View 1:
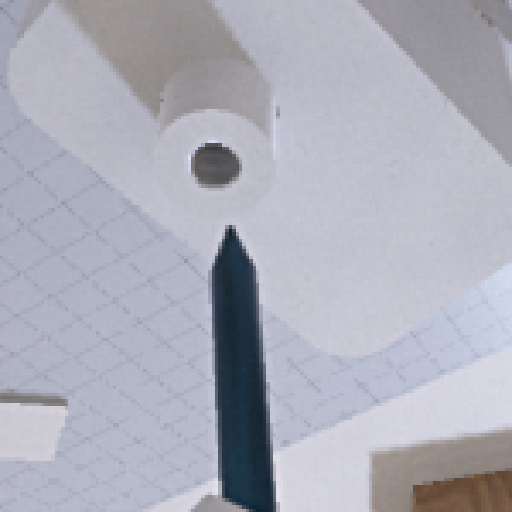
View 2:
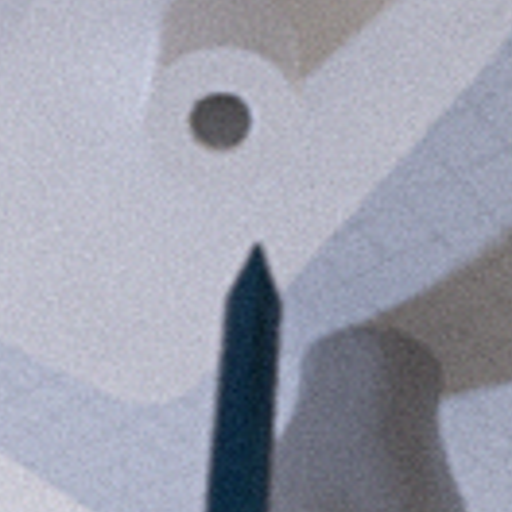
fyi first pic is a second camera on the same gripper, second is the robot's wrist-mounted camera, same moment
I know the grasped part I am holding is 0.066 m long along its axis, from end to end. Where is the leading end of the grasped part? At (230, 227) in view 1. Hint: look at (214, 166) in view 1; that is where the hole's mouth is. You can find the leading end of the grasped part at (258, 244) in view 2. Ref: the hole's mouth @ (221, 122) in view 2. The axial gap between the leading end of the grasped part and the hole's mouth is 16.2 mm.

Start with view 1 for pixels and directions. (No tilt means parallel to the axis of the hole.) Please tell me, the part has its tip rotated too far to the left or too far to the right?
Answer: Too far to the left.
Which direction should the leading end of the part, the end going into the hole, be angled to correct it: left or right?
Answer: right
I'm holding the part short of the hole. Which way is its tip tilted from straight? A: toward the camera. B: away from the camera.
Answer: A
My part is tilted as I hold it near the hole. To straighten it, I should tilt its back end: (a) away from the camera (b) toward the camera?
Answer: b
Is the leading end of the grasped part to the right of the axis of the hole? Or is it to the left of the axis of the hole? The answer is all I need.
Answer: right
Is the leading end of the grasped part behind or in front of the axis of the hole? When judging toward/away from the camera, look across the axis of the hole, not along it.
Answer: in front
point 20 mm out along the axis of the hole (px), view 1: (205, 271)
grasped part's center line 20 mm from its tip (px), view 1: (239, 362)
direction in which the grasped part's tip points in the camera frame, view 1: [-0.06, -0.81, 0.58]
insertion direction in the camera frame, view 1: [0.02, -0.77, 0.63]
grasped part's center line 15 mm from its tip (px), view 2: (248, 369)
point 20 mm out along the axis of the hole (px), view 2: (218, 250)
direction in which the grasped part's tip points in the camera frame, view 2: [0.07, -0.83, 0.56]
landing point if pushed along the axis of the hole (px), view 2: (257, 142)
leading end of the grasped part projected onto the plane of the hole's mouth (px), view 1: (235, 144)
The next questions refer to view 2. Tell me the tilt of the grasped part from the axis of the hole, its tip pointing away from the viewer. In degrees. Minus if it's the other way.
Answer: -5
